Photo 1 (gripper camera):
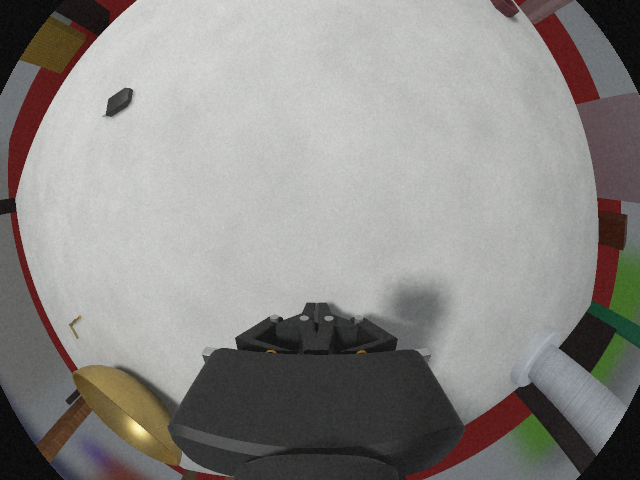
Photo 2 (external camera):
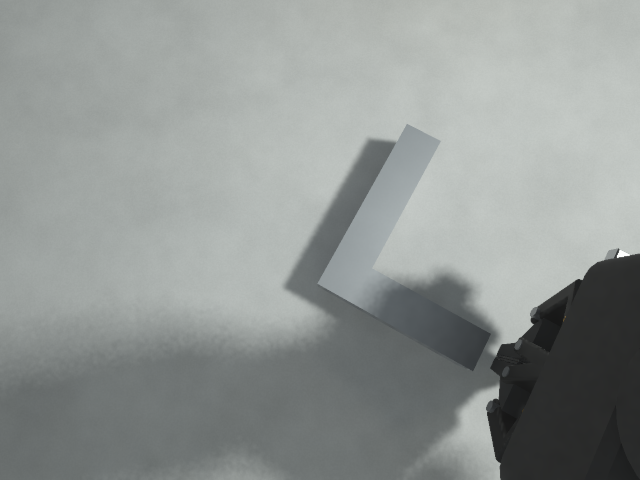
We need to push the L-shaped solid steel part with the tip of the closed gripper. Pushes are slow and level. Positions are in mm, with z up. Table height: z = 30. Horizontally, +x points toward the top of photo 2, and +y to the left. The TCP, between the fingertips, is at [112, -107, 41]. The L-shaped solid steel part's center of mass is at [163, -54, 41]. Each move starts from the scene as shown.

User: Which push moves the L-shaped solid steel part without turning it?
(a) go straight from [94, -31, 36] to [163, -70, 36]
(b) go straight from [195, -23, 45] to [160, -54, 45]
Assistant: (b)

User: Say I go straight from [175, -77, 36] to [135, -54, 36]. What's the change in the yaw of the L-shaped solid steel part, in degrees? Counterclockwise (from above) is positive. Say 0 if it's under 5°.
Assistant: -8

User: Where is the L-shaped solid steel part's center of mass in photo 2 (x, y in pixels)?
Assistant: [392, 255]

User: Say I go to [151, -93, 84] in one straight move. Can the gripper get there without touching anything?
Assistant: Yes

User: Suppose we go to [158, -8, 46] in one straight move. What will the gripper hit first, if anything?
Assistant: The L-shaped solid steel part

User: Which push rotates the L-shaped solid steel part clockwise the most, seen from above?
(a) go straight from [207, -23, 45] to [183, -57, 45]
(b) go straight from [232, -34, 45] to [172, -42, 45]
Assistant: (a)

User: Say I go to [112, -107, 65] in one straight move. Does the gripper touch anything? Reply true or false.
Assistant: false

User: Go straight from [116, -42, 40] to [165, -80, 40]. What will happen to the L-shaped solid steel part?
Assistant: It slides, and turns counterclockwise by about 30° (seen from above).

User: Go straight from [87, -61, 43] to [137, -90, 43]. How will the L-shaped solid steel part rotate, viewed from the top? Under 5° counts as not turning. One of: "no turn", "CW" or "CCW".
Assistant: CCW

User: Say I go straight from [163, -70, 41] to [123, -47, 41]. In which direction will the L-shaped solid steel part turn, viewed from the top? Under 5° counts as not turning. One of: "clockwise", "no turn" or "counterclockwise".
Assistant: clockwise
